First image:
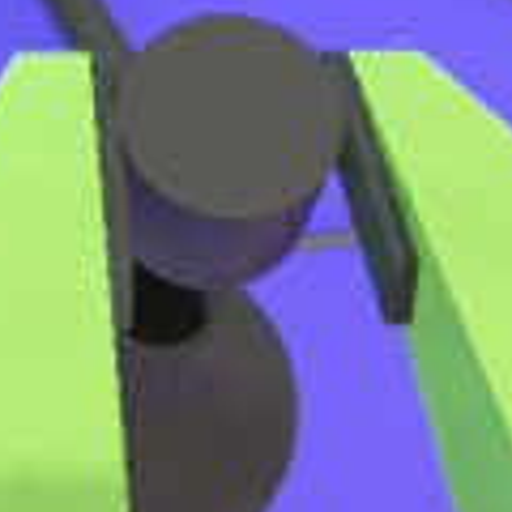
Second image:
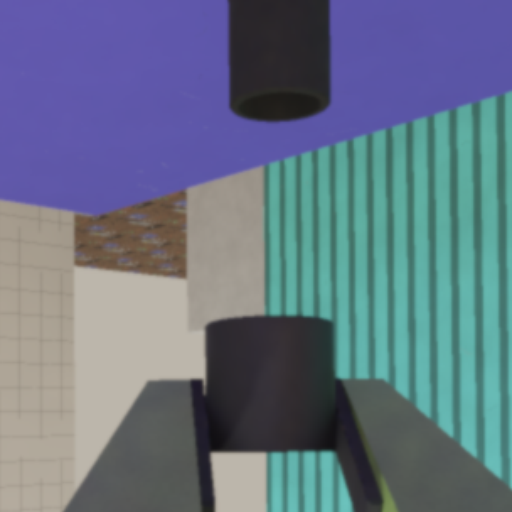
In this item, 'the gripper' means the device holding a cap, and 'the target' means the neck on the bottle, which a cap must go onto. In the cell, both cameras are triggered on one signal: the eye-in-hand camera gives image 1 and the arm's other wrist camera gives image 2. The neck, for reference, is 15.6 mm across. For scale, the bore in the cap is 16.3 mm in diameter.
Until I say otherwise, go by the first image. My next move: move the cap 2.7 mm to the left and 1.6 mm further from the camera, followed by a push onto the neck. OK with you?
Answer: Not yet. Tilt the cap's tail end 2° further from the camera, pivoting on its leading end. Then make that move, and guide it straight on.
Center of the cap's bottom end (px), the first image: [208, 194]
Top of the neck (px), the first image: [159, 293]
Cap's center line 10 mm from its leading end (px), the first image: [219, 154]
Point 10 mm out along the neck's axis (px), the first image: [165, 262]
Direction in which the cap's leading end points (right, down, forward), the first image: [-0.01, 0.43, 0.90]
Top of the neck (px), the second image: [279, 106]
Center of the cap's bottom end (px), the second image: [268, 323]
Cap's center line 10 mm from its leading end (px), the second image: [269, 390]
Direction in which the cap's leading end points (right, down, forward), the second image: [-0.01, -1.00, 0.06]
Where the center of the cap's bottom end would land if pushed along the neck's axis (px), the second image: [266, 101]
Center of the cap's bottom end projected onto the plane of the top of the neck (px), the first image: [179, 311]
